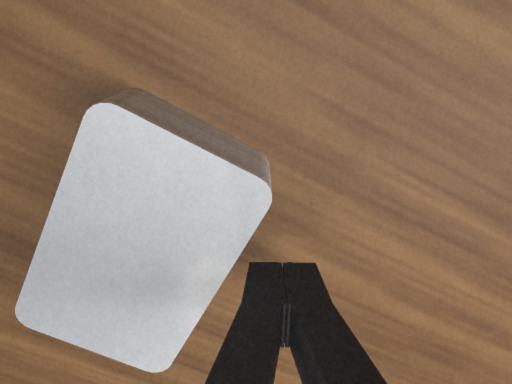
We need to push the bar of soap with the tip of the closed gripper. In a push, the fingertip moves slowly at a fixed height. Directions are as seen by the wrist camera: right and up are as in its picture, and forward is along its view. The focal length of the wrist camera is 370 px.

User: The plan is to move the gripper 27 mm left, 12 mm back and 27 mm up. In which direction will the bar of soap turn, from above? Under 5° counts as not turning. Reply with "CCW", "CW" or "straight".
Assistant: CCW
